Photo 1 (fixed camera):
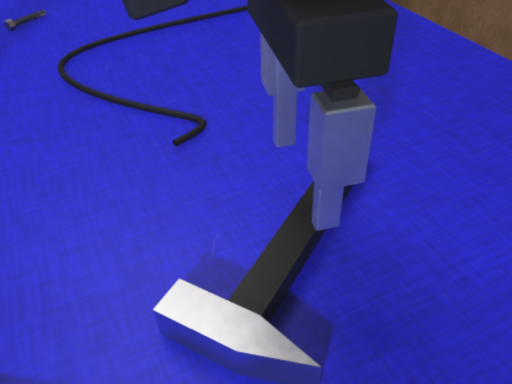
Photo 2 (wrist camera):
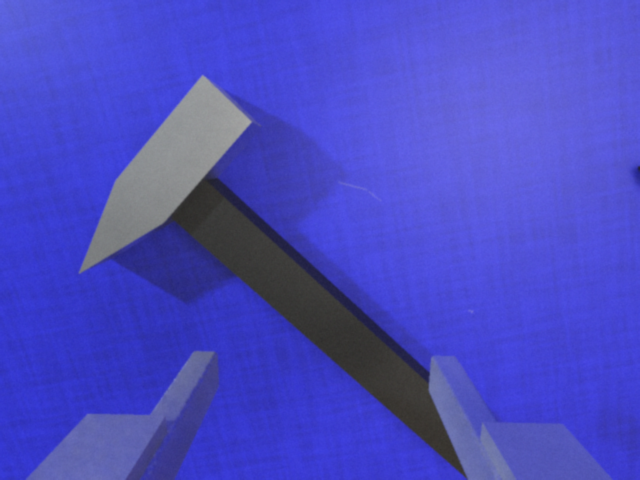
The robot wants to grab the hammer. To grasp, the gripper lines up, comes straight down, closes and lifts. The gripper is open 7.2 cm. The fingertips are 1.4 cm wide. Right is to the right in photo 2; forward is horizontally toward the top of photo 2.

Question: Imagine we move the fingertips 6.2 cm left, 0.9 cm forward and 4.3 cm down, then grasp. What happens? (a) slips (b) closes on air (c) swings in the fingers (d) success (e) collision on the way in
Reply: e

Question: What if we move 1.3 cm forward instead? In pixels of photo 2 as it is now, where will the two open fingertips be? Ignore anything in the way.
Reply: (217, 332) and (431, 335)

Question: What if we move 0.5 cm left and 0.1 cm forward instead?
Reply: (205, 365) and (414, 369)

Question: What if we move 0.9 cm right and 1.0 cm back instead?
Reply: (245, 393) and (451, 397)

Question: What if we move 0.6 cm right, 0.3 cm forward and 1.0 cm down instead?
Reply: (242, 346) and (438, 350)

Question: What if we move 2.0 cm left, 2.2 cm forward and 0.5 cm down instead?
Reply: (161, 303) and (369, 306)

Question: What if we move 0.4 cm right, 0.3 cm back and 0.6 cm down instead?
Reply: (235, 367) and (434, 371)

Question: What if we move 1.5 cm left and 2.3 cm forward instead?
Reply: (172, 305) and (388, 308)
